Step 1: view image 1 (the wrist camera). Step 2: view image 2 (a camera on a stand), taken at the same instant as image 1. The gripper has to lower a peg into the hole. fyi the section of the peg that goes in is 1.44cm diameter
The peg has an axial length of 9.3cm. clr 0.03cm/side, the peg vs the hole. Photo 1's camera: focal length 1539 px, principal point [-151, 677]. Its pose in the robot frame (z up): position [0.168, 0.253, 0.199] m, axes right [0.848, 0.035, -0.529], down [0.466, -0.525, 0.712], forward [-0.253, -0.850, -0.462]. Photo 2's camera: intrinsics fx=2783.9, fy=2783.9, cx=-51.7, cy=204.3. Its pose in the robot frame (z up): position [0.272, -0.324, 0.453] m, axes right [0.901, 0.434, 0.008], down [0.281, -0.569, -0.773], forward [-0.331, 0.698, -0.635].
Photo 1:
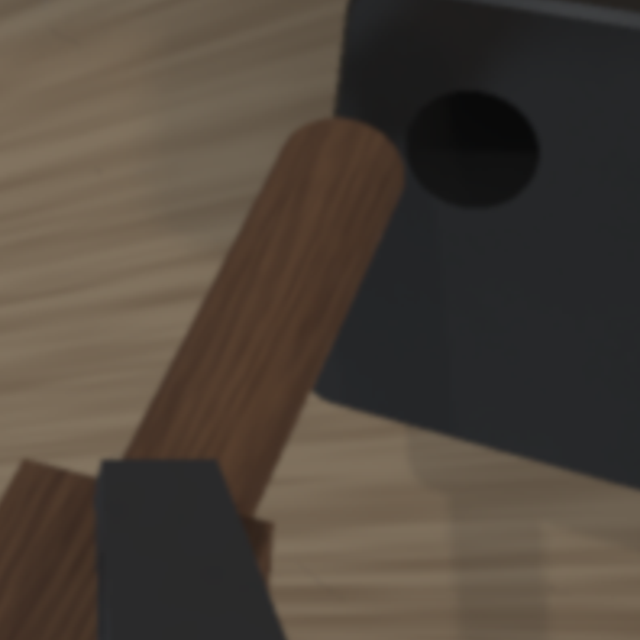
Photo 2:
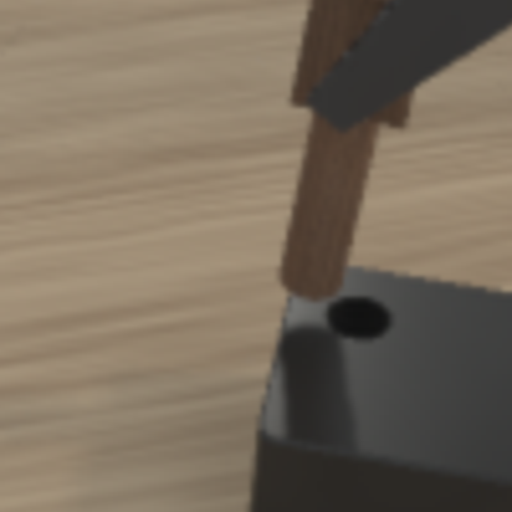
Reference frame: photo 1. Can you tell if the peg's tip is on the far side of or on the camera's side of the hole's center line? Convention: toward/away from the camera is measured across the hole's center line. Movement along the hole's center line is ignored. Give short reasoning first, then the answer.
Photo 1: leading end at [340, 171], hole at [470, 151]
Photo 2: leading end at [310, 277], hole at [358, 317]
Let g be the gap along the axis, d the offset away from photo 1's camera, and s the offset to the right in photo 1
s ≈ -11.1 mm
In photo 1 it looks 8.0 mm out along the axis: 0.58 g + 0.81 d + 0.04 s = 8.0
In photo 2 it looks 7.4 mm out along the axis: 0.75 g - 0.61 d - 0.26 s = 7.4
Solving: g = 9.2 mm, d = 3.9 mm
=> far side
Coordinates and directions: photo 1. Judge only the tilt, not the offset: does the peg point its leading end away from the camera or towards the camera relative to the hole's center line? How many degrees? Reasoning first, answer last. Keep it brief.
If it were straight, the peg would be seen about 38° from end-on
It's seen about 41° from end-on
Its back end leans 41 - 38 = 3° away from the camera, so its leading end points towards the camera
=> towards, 3°
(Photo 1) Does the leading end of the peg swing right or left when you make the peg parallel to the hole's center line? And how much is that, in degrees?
right, 6°
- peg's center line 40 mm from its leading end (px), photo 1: [218, 422]
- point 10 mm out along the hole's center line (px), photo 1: [439, 201]
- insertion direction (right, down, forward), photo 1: [0.53, -0.71, 0.46]
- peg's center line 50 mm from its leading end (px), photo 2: [347, 114]
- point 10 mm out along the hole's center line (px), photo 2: [363, 284]
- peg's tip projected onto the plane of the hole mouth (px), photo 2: [307, 308]
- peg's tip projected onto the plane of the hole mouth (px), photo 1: [370, 128]
